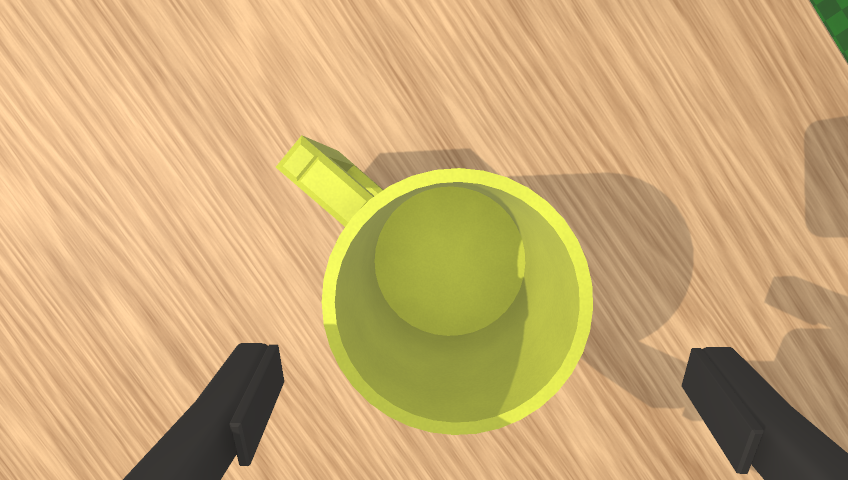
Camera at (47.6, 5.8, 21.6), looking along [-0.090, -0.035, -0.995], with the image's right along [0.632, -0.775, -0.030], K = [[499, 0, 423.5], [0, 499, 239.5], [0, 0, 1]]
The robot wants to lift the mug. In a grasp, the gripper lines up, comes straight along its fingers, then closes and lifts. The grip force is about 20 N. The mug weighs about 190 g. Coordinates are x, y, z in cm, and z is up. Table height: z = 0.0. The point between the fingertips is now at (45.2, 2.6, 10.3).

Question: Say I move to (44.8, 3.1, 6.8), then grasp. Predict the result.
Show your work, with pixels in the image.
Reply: Open fingertips: (297, 321) and (607, 323)
Their height above the table: 6.8 cm
Way in: clear.
The fingers overlap it by 2.2 cm from their tips.
Width at the pads: 6.9 cm
Once gripped, the pads press on it about 10° from head-on.
Weight: about 190 g
Center of mass: (438, 263)
The pads can hold that.
Answer: It's held firmly, and lifts cleanly.
